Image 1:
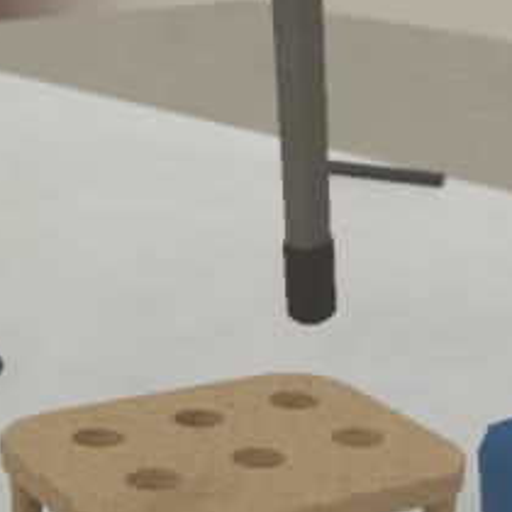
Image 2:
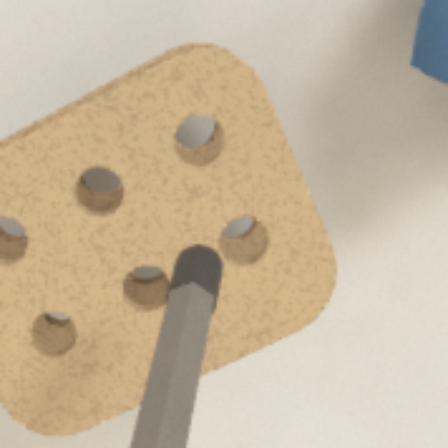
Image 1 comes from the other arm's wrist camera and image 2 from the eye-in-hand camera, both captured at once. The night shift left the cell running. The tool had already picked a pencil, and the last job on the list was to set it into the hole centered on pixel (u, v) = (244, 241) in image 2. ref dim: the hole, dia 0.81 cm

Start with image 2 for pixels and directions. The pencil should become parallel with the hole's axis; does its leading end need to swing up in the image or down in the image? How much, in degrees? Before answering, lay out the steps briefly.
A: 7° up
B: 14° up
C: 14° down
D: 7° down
Leading end at (199, 264)
30 mm back along its center line: (176, 366)
If it were straight, that would be at (210, 314)
The difference has a component of 55.0 px down in the image
At about 7.4 px/mm, that's 55.0 / 7.4 = 7.4 mm
Its back end leans asin(7.4 / 30) = 14° that way, so its leading end points up in the image
Answer: C
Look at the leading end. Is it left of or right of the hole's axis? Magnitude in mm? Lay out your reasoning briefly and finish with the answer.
Leading end at (199, 264), hole at (244, 241)
Gap along the axis ≈ 19.1 mm
Pushed straight in, it lands at (194, 239)
Its miss has a component of 49.8 px left
Scale that way ≈ 5.98 px/mm
Offset = 49.8 / 5.98 = 8.3 mm
Answer: Left, 8.3 mm
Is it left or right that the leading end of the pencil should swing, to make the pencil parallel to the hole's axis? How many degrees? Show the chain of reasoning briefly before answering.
Leading end at (199, 264)
30 mm back along its center line: (176, 366)
If it were straight, that would be at (210, 314)
The difference has a component of 31.0 px left
At about 7.62 px/mm, that's 31.0 / 7.62 = 4.1 mm
Its back end leans asin(4.1 / 30) = 8° that way, so its leading end points right
Answer: Left, 8°
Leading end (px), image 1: (311, 315)
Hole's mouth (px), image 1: (356, 437)
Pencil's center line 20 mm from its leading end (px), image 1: (306, 190)
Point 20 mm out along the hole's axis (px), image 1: (367, 310)
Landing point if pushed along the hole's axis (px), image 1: (303, 436)
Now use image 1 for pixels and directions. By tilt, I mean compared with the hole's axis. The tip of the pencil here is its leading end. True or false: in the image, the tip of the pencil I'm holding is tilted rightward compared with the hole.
True
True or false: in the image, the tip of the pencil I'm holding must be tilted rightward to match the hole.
False
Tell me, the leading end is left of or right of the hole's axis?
Left
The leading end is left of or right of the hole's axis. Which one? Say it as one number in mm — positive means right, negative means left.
-8.3
